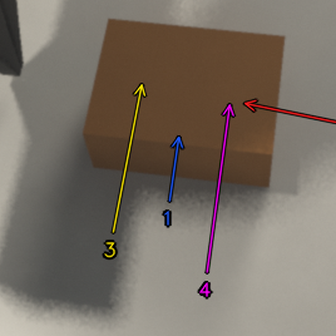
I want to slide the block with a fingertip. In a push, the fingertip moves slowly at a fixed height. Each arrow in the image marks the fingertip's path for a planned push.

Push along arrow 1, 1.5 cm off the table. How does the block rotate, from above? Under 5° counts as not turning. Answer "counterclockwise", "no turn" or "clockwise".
no turn
